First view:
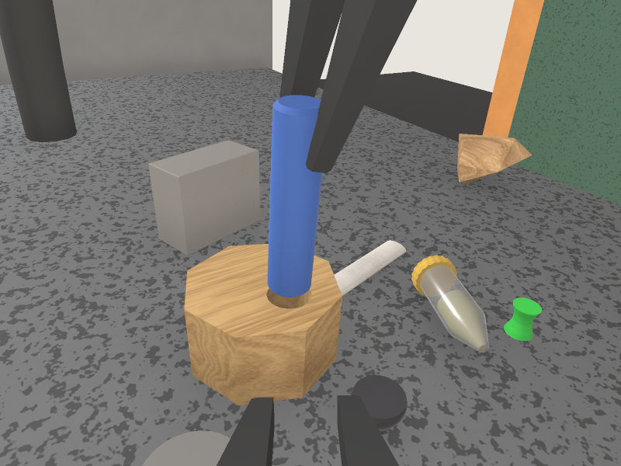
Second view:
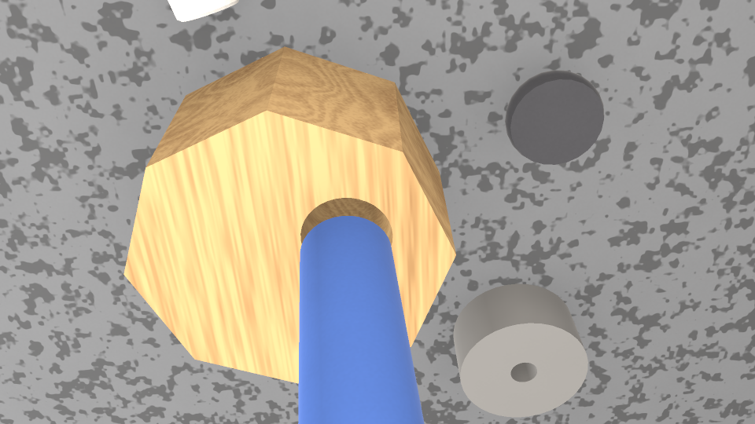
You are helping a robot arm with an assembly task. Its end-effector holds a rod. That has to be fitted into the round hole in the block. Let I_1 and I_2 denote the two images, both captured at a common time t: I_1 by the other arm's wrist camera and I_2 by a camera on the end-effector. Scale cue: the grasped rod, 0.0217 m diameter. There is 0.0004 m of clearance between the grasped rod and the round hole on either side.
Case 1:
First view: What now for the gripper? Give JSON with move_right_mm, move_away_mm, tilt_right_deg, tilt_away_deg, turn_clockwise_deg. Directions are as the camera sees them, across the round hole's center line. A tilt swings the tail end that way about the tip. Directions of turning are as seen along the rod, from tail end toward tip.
{"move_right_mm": 0.1, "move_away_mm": -0.1, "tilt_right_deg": -2, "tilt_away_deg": 3, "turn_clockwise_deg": 0}
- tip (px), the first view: (289, 285)
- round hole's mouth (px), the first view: (289, 294)
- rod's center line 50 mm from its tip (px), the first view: (294, 196)
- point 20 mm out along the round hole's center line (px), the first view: (290, 260)
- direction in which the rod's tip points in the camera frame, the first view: [-0.08, 0.83, 0.55]
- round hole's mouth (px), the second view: (346, 237)
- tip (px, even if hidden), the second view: (345, 250)
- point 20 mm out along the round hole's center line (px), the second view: (345, 287)
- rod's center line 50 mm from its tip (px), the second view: (359, 407)
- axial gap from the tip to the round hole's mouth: 5.3 mm
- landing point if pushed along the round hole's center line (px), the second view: (346, 237)
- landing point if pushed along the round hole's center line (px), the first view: (288, 294)
